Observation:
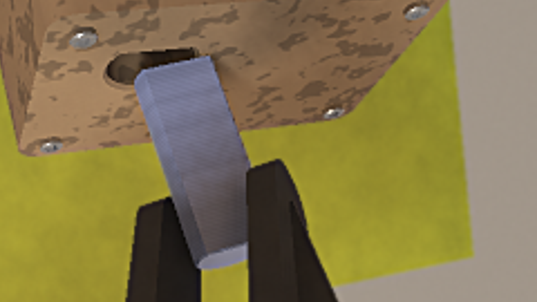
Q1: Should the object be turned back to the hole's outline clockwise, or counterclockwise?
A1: clockwise
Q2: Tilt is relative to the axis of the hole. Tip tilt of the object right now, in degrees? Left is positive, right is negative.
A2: +4°
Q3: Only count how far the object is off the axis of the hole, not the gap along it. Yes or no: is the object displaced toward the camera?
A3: No
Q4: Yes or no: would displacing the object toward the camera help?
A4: Yes
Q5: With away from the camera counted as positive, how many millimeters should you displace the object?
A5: -2.7 mm
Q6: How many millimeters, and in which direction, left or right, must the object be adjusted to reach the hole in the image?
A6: 3.0 mm, left
